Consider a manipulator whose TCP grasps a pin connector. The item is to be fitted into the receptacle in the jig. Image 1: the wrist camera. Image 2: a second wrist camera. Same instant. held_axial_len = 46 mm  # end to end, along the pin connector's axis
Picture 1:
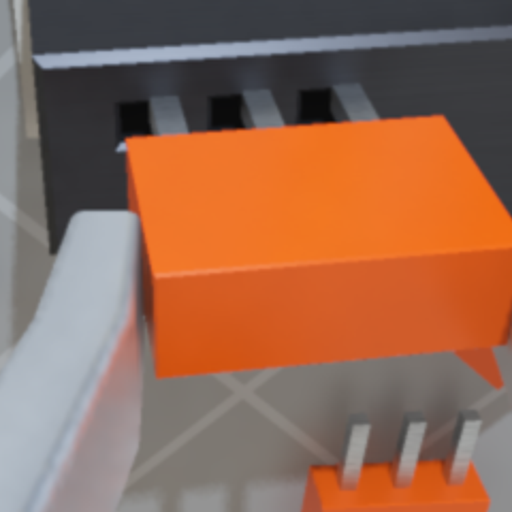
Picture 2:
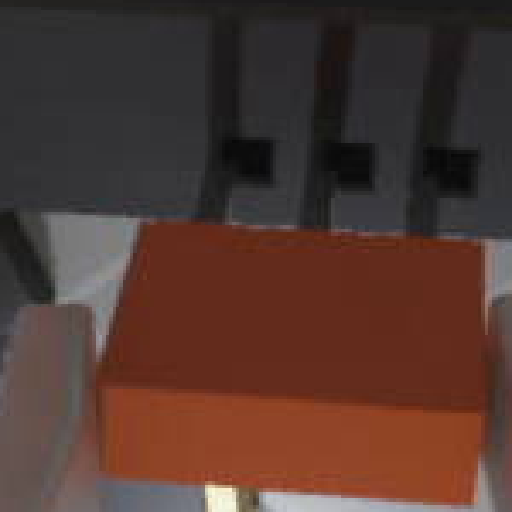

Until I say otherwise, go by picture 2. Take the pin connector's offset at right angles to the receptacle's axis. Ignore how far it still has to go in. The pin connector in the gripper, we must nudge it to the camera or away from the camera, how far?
To the camera, 2.4 mm.
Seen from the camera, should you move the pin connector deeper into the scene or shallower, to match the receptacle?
Shallower
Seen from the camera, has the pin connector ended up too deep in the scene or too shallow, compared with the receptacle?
Too deep
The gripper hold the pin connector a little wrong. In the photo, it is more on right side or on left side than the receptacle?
Left side
